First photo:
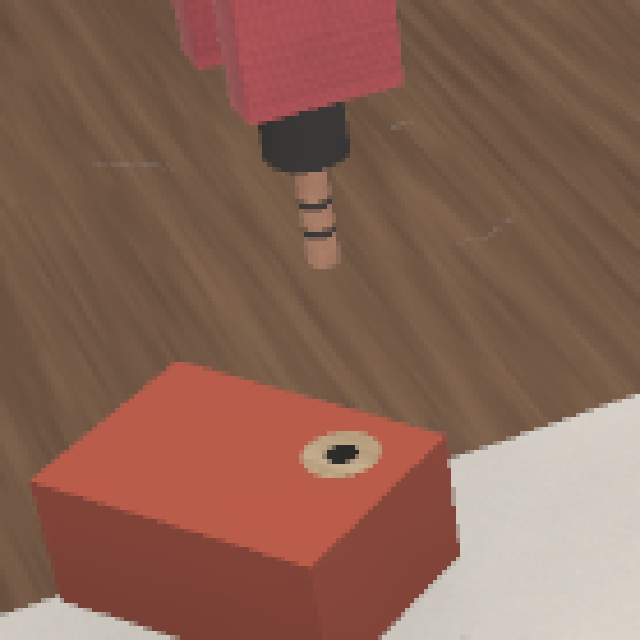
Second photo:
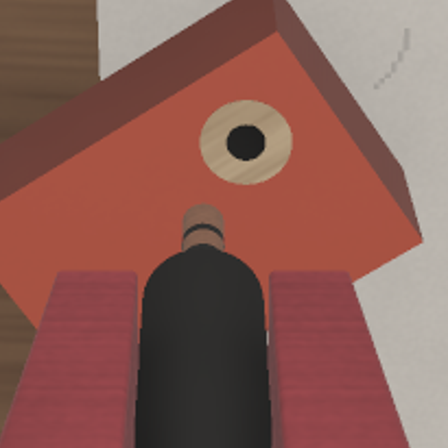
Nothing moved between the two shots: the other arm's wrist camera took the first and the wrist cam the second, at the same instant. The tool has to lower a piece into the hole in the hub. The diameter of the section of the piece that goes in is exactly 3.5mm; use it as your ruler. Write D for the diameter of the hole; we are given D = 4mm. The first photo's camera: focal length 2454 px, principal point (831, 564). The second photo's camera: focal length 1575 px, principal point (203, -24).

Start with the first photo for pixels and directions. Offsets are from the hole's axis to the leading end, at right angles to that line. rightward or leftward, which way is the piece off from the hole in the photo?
rightward
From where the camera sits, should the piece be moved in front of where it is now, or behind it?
in front
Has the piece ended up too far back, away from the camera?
Yes
